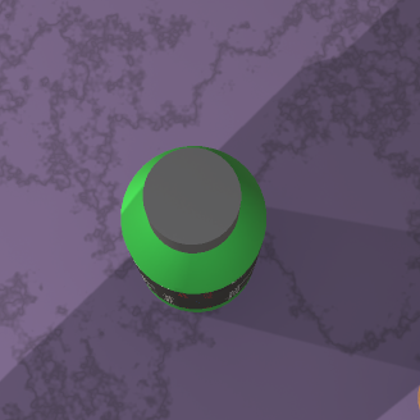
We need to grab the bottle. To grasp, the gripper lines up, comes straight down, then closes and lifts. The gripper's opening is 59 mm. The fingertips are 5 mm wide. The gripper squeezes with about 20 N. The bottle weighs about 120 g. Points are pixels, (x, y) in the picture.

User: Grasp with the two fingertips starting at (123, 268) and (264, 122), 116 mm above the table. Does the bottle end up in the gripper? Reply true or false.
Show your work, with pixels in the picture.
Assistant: Way in: clear.
The fingers overlap it by 6 mm from their tips.
Width at the pads: 27 mm
Once gripped, the pads press on it head-on.
Weight: about 120 g
Center of mass: (195, 233), 2 mm horizontally from the middle of where it's gripped
The pads can hold that.
Answer: true
